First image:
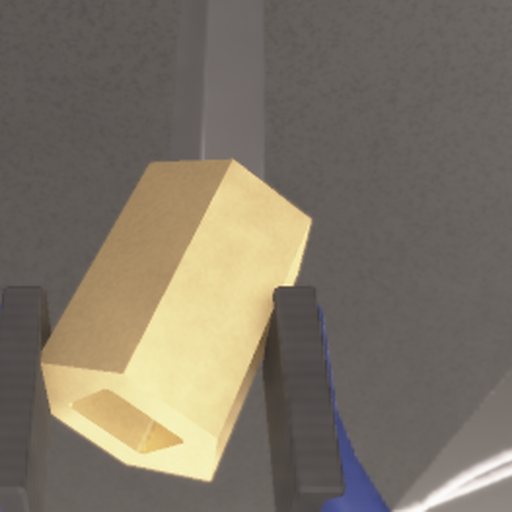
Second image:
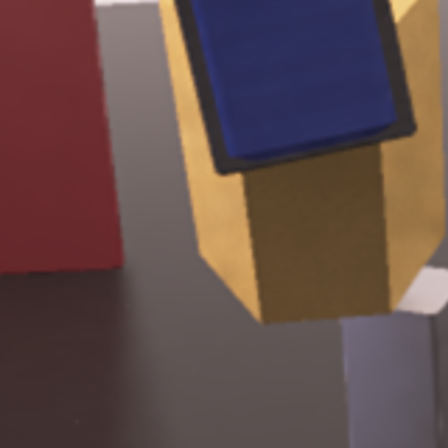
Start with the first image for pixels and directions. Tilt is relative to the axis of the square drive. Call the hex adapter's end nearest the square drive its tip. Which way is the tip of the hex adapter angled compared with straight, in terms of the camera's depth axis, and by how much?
Away from the camera, 1.5°
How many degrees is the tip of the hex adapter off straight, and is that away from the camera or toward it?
1.5°, away from the camera
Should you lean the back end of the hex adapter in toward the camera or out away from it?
away
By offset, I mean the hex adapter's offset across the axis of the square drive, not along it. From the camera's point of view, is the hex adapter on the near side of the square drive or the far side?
The near side.
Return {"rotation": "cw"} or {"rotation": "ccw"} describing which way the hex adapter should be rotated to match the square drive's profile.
{"rotation": "ccw"}
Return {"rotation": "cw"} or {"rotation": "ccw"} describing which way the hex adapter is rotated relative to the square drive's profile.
{"rotation": "cw"}
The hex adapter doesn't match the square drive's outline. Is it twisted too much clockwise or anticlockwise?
clockwise
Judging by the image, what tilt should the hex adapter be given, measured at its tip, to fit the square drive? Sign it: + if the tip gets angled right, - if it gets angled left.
-20.0°
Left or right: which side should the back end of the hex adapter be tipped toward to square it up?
Right
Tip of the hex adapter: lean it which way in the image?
Left
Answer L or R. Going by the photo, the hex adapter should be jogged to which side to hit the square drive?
L
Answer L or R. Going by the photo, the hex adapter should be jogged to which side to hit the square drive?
L
